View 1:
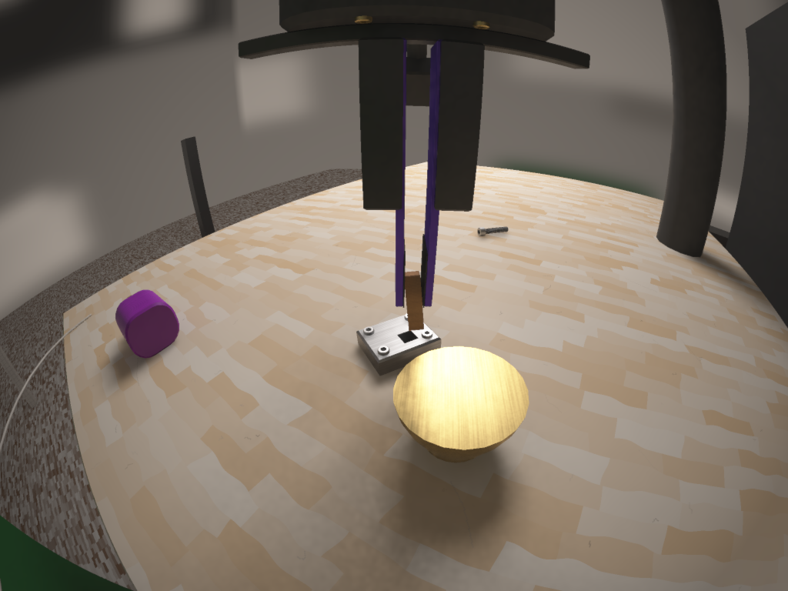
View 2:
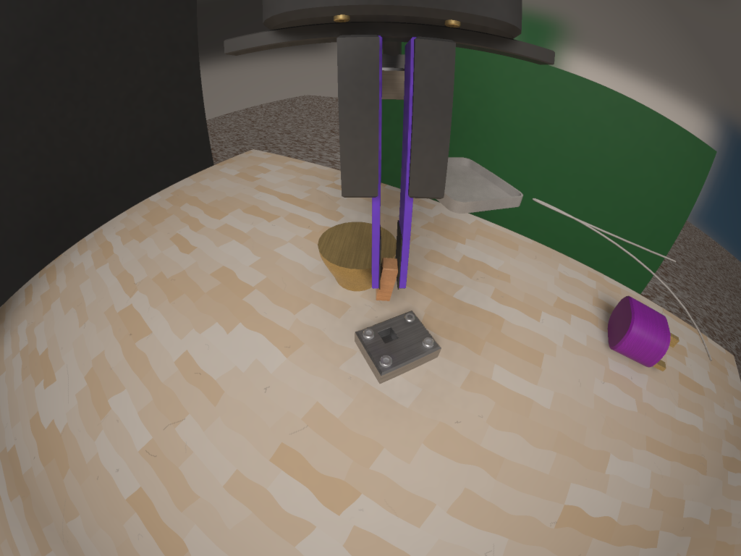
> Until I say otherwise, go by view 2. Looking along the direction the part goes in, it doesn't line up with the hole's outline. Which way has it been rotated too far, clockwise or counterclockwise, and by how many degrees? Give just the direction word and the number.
clockwise 27
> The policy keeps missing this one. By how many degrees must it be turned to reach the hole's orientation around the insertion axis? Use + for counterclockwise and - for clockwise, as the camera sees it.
27°
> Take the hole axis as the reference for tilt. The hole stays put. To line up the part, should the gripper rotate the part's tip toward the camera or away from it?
Rotate the tip 10° toward the camera.
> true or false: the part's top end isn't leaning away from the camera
true
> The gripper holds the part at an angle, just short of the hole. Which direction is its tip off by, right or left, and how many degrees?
Left, 4 degrees
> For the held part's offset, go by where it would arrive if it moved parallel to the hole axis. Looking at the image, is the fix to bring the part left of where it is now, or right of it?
The fix is to bring it right.
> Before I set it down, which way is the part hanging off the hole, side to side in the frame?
Left
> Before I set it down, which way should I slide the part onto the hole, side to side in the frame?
Right
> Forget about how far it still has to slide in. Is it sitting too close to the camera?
No
